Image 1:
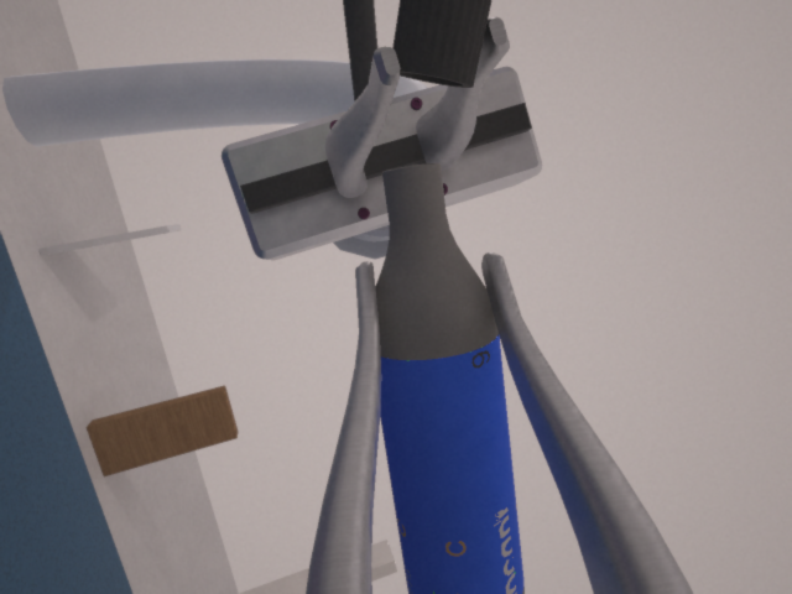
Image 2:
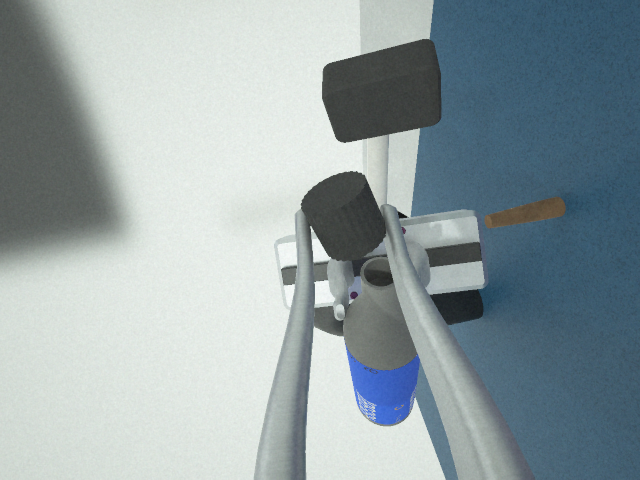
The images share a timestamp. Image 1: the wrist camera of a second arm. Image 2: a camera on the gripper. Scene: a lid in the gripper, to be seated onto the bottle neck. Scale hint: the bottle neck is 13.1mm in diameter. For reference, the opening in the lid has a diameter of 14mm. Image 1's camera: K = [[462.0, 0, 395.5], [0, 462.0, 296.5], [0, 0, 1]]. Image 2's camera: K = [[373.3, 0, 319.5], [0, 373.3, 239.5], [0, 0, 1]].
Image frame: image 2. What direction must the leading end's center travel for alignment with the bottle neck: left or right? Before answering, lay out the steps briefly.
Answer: Leading end at [355, 238], bottle neck at [380, 272]
Gap along the axis ≈ 17.7 mm
Pushed straight on, it lands at [359, 275]
Its miss has a component of 21.7 px left
Scale that way ≈ 3.2 px/mm
Offset = 21.7 / 3.2 = 6.8 mm
Final answer: Right

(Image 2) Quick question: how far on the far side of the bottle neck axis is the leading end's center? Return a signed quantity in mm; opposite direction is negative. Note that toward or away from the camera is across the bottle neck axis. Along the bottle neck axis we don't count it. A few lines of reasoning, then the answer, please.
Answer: Image 2: leading end at [355, 238], bottle neck at [380, 272]
Image 1: leading end at [431, 79], bottle neck at [411, 167]
Let g be the gap along the axis, d the offset away from image 2's camera, and s the offset to the right in image 2
s ≈ -6.8 mm
In image 2 it looks 9.7 mm out along the axis: 0.59 g + 0.8 d + 0.04 s = 9.7
In image 1 it looks 17.6 mm out along the axis: 1.0 g + 0.07 d + 0.01 s = 17.6
Solving: g = 17.7 mm, d = -0.6 mm
Final answer: -0.6

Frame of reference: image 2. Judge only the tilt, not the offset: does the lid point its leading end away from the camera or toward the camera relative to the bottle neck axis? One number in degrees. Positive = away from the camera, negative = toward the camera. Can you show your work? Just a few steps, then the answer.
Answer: Leading end at [355, 238]
10 mm back along its center line: [341, 210]
If it were straight, that would be at [353, 212]
The difference has a component of 4.8 px away from the camera
At about 2.65 px/mm, that's 4.8 / 2.65 = 1.8 mm
Its tail end leans asin(1.8 / 10) = 10° that way, so its leading end points toward the camera
Final answer: -10
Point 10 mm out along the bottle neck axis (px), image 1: [404, 120]
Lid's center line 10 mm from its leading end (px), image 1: [440, 27]
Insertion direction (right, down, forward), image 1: [0.14, 0.97, 0.19]
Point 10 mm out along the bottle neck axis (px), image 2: [380, 252]
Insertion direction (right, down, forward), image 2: [0.14, 0.66, 0.74]
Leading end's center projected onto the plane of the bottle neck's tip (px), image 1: [440, 163]
